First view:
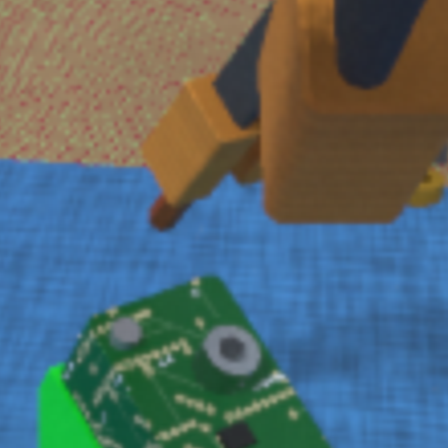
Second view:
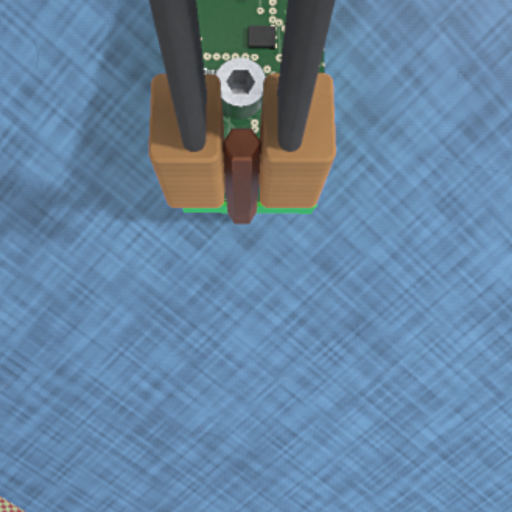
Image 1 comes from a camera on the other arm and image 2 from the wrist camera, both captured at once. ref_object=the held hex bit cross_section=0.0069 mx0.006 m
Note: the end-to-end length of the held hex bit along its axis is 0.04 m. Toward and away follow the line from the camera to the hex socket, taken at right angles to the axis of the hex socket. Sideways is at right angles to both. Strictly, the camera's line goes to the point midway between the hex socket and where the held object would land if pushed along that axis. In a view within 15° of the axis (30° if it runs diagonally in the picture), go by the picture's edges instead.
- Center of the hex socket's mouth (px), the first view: (233, 349)
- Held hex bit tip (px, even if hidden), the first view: (159, 220)
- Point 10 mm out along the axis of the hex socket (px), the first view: (249, 325)
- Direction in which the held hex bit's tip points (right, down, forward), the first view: [-0.35, 0.45, 0.82]
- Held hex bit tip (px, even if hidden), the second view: (242, 212)
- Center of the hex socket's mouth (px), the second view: (240, 81)
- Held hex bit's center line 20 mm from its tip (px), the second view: (242, 183)
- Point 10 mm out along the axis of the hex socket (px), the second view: (242, 64)
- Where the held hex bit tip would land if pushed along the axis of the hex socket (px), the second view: (241, 215)
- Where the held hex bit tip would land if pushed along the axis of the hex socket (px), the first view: (154, 229)

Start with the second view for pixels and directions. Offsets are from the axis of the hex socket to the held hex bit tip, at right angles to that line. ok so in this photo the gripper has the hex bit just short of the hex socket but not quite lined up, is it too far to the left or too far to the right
too far to the right

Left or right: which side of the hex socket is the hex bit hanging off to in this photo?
right

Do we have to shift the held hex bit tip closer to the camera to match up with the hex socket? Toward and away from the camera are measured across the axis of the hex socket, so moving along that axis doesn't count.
No

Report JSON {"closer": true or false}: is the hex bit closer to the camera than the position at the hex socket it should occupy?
{"closer": true}

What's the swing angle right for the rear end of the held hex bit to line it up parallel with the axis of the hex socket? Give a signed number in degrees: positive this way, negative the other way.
3

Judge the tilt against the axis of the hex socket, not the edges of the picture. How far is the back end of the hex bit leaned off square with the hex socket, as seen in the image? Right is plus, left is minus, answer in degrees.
-3°

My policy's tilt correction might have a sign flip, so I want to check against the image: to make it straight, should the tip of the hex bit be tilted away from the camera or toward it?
The tip should be tilted away from the camera.

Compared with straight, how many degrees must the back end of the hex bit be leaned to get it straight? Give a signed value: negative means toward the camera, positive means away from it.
-5°

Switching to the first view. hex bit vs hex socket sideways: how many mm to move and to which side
28.8 mm, right

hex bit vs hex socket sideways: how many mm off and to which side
28.8 mm, left
